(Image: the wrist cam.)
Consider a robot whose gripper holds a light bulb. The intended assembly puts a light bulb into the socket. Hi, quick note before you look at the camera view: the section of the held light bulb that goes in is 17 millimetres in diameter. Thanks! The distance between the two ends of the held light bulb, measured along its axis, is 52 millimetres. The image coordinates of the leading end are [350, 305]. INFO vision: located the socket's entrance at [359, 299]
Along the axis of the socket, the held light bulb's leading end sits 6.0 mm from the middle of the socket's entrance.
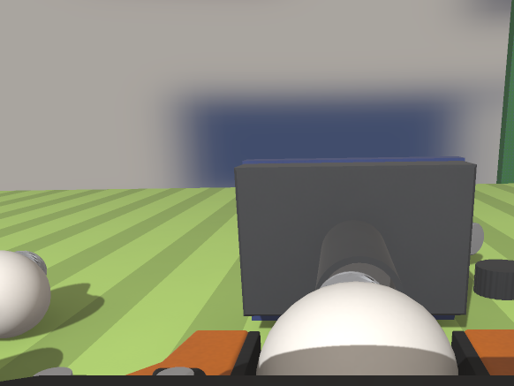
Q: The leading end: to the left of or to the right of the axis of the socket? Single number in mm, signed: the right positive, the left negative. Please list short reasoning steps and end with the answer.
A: Leading end at [350, 305], socket at [359, 299]
Gap along the axis ≈ 6.0 mm
Pushed straight in, it lands at [350, 297]
Its miss has a component of 8.6 px to the left
Scale that way ≈ 4.25 px/mm
Offset = 8.6 / 4.25 = 2.0 mm
=> -2.0

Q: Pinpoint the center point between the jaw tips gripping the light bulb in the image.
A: [355, 365]

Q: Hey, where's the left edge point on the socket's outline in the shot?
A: [321, 303]

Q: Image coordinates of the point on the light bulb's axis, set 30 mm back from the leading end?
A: [355, 363]

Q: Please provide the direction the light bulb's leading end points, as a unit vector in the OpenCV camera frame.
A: [0.03, -0.30, 0.95]

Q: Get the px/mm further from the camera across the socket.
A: 4.0

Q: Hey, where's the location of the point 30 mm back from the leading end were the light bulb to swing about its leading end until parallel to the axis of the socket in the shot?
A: [355, 363]

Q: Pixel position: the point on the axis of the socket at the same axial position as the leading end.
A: [360, 308]
